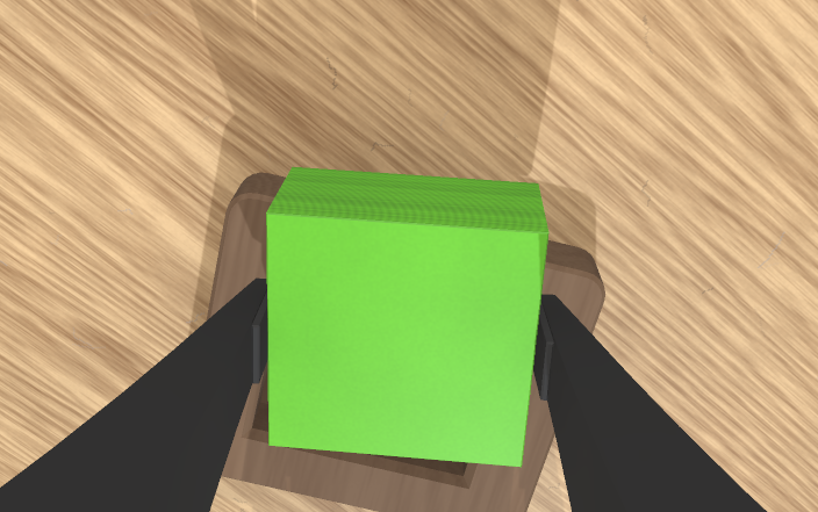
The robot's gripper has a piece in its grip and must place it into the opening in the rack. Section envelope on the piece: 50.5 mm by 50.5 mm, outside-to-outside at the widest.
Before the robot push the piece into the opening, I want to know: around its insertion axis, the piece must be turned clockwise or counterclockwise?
Clockwise

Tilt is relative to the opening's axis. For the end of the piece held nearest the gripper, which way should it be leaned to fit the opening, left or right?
right

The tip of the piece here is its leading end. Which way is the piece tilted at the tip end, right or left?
Right

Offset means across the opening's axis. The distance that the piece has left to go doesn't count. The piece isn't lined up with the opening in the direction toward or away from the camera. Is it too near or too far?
Too near

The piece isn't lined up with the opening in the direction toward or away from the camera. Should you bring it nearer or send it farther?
Farther

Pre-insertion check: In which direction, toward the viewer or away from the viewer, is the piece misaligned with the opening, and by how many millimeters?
Toward the viewer, 21.6 mm

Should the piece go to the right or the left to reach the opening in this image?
The left
